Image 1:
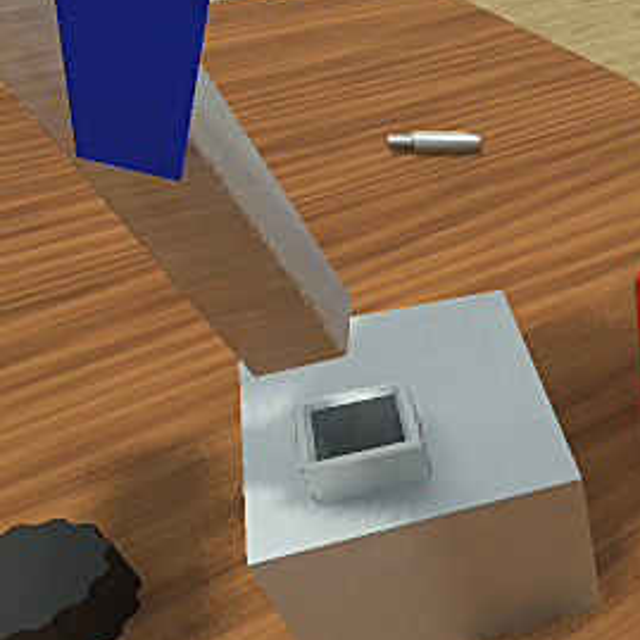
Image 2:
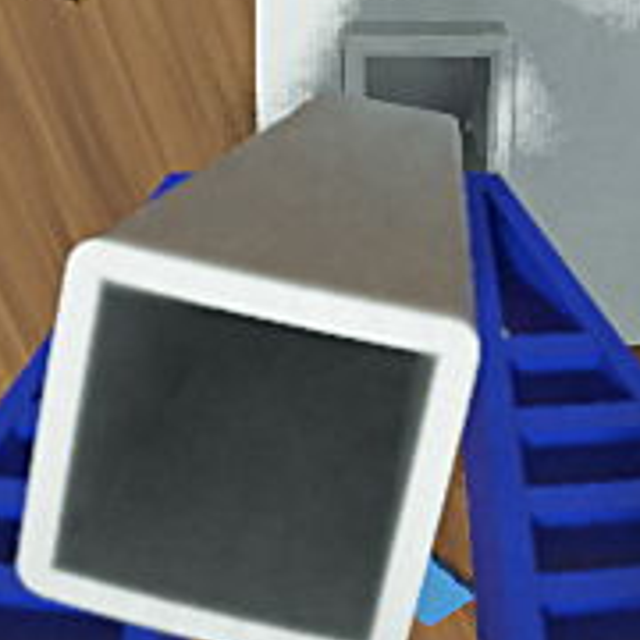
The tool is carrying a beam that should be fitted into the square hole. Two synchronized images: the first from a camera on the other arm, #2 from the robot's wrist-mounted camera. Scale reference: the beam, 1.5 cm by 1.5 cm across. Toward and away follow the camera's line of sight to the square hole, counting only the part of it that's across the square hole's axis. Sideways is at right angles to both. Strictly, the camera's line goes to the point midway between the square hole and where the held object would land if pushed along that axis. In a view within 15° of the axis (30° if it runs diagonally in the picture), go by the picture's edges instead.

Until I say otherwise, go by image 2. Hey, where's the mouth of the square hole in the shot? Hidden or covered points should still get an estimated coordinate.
(427, 119)
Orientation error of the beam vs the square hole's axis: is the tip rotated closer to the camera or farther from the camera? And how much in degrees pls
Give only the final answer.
farther, 12 degrees
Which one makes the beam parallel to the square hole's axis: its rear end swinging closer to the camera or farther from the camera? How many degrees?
farther, 12 degrees
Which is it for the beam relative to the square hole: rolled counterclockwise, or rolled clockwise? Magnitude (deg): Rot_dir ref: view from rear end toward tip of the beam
clockwise, 11 degrees
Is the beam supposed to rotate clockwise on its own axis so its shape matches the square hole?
no
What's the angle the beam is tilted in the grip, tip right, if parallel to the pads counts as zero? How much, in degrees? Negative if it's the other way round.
5
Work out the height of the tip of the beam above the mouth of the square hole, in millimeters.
24.5 mm
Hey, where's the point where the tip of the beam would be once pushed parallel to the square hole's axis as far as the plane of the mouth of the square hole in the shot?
(369, 108)
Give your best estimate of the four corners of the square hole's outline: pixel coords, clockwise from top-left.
(364, 59), (491, 58), (488, 177), (364, 179)
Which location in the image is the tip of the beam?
(374, 173)
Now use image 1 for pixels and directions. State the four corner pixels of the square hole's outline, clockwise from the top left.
(308, 407), (392, 389), (404, 438), (314, 458)
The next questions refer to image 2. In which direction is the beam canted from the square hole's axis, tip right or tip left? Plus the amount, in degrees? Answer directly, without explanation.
right, 3 degrees
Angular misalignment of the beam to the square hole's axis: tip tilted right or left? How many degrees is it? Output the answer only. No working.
right, 3 degrees
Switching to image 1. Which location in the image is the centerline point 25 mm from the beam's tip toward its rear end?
(202, 198)
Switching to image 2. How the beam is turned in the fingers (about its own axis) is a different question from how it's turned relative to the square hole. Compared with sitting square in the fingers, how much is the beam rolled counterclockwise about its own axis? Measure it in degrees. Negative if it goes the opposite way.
-11
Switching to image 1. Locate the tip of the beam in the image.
(303, 334)
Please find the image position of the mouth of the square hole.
(355, 422)
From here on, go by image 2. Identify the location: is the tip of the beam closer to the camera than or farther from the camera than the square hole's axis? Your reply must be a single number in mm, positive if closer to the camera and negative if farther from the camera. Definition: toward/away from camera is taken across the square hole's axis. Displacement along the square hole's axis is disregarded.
2.6
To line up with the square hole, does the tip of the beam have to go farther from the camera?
yes
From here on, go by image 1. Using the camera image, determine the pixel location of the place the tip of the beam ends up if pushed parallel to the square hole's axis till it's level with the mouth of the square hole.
(351, 448)
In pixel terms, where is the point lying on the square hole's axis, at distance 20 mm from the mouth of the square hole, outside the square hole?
(319, 332)
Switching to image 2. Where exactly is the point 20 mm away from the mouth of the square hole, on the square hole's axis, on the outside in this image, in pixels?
(440, 172)
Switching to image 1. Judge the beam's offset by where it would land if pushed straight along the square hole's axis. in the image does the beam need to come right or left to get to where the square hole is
right
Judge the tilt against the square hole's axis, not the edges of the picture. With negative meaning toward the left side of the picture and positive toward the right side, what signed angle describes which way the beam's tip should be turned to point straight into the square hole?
-12°
